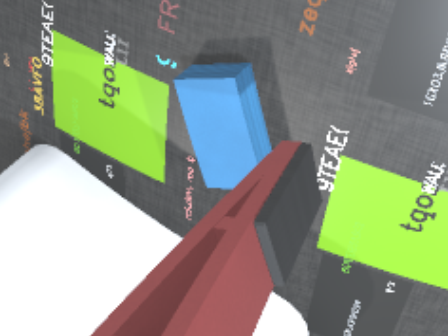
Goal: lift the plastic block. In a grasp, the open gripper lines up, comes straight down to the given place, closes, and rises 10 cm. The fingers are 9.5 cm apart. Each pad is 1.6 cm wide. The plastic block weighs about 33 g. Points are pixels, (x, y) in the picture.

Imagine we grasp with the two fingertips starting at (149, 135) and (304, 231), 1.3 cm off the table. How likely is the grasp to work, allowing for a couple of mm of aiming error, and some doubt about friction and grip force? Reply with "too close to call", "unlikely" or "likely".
unlikely
